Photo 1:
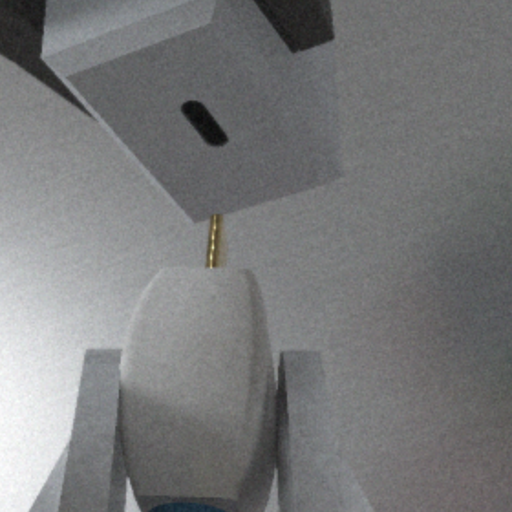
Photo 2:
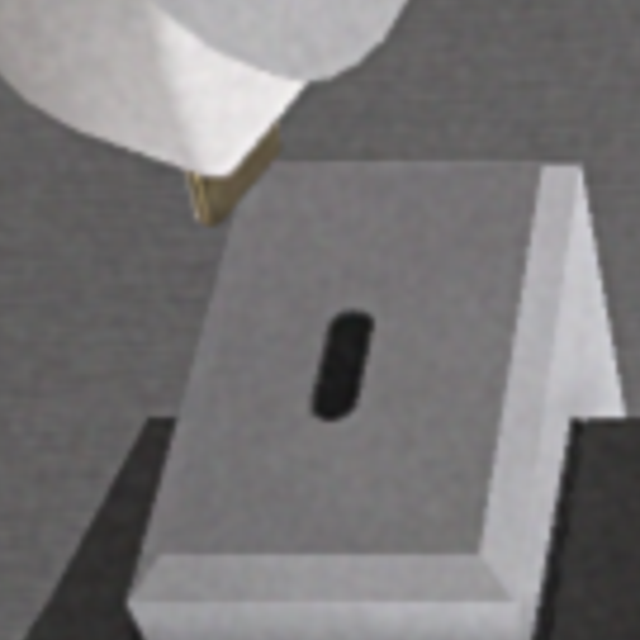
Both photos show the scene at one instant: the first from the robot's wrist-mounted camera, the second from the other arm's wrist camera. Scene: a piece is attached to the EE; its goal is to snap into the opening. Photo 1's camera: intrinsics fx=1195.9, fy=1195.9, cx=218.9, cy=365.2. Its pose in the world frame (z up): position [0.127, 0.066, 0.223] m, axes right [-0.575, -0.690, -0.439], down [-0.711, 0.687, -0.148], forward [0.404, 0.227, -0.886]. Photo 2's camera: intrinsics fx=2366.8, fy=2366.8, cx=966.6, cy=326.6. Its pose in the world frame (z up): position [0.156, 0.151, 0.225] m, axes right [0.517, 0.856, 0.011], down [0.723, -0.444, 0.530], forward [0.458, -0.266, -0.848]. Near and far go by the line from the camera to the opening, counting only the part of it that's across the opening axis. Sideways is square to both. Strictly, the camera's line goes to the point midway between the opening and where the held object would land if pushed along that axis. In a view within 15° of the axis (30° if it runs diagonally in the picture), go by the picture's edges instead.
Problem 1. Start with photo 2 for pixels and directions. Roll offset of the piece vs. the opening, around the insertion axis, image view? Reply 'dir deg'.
cw 21
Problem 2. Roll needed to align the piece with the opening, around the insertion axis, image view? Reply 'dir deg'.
ccw 21
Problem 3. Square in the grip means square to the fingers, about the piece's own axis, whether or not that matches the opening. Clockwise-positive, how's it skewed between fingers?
-7°
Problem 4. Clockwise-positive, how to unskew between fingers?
+7°
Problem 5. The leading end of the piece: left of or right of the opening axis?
left
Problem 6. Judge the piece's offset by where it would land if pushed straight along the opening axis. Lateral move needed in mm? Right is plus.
2.3 mm
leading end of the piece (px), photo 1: (219, 231)
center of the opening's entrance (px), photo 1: (204, 124)
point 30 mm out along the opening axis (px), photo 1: (203, 347)
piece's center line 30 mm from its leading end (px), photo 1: (196, 490)
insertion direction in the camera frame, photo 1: [0.00, -0.87, 0.49]
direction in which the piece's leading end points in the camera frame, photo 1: [0.08, -0.89, 0.45]
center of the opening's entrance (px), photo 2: (342, 364)
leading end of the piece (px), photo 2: (240, 184)
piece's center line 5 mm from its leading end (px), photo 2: (226, 119)
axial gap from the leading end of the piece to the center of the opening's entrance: 16.4 mm
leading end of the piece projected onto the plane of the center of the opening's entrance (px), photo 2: (303, 372)
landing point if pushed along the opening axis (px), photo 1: (219, 115)
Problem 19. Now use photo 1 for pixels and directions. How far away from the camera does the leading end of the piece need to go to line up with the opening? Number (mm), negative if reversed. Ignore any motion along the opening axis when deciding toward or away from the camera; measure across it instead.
1.6
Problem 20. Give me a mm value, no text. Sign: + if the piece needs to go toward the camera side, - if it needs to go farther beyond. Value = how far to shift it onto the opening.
-1.6
